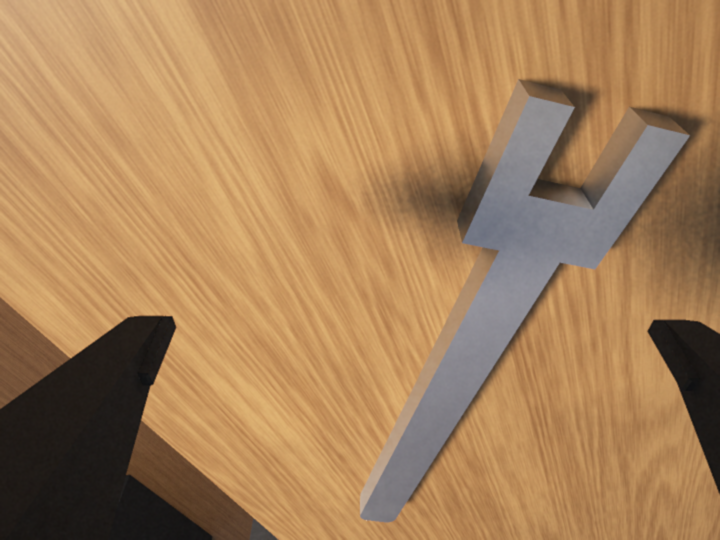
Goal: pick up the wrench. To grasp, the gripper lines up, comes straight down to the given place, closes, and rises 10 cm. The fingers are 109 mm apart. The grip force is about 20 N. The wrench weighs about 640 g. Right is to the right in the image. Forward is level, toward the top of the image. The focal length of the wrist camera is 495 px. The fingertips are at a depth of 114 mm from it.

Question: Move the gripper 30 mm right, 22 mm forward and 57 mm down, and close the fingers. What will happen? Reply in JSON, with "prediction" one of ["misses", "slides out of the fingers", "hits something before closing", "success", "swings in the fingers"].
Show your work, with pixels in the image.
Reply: Open fingertips: [320, 127] and [699, 128]
Their height above the table: 6 mm
Way in: clear.
The fingers overlap it by 7 mm from their tips.
Width at the pads: 47 mm
Once gripped, the pads press on it about 5° from head-on.
Weight: about 640 g
Center of mass: [456, 367], 113 mm horizontally from the middle of where it's gripped
That's more twist than the pads can resist.
Answer: {"prediction": "swings in the fingers"}
